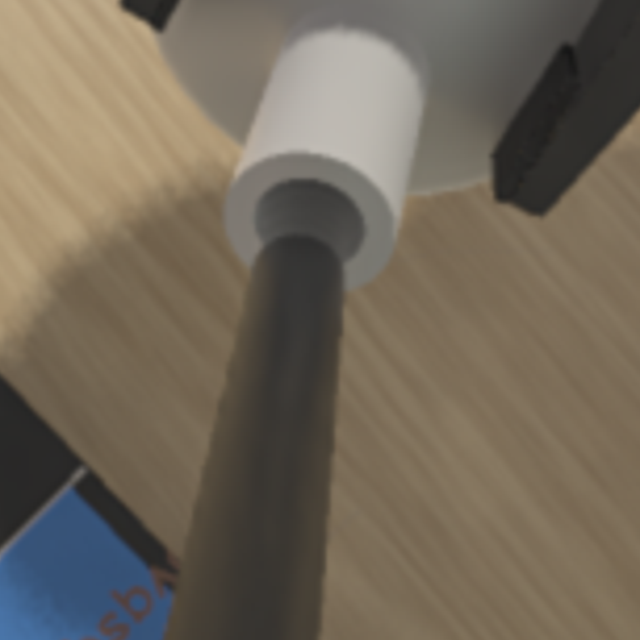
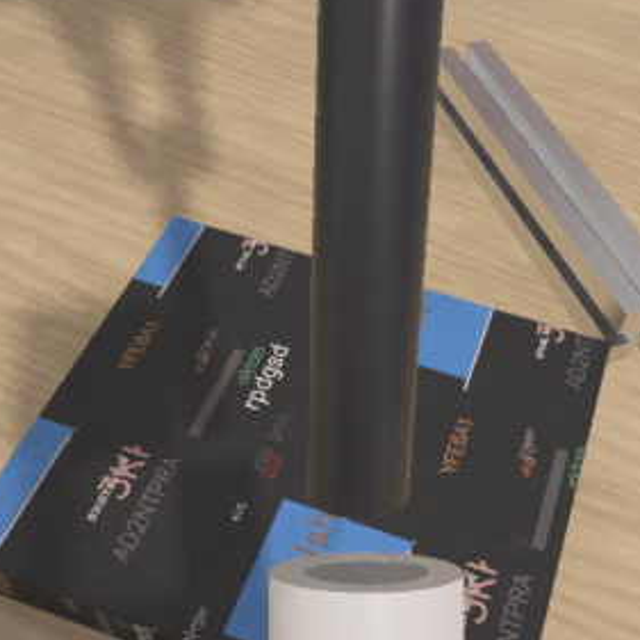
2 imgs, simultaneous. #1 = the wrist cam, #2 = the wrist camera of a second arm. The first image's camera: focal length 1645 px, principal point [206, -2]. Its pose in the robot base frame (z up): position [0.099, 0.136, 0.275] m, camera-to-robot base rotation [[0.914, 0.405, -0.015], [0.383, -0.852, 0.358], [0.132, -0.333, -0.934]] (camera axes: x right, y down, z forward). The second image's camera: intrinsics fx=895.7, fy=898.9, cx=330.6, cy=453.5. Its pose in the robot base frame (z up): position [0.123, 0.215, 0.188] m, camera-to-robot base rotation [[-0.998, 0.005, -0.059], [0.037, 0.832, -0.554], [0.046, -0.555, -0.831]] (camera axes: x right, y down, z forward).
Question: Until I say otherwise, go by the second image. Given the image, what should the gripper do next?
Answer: Swing the gripped tube's tail end 2° to the left and 19° away from the viewer, pivoting on its tip. Move the gripped tube 0.8 mm to the right and 1.5 mm toward the viewer. Then slide it straight in.
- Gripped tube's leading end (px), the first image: [297, 279]
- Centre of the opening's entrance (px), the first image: [309, 225]
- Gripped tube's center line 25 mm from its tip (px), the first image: [281, 384]
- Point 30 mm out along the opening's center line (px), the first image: [249, 432]
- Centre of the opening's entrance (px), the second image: [365, 570]
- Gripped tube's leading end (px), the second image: [357, 494]
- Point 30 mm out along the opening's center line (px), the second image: [366, 228]
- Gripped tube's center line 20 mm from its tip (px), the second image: [367, 273]
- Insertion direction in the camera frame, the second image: [0.00, 1.00, 0.08]
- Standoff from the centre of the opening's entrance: 6.7 mm
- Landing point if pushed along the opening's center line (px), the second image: [357, 567]
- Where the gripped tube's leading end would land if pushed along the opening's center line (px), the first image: [309, 238]

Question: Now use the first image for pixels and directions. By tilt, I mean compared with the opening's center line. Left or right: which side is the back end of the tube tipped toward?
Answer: Right

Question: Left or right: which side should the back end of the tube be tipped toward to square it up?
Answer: Left
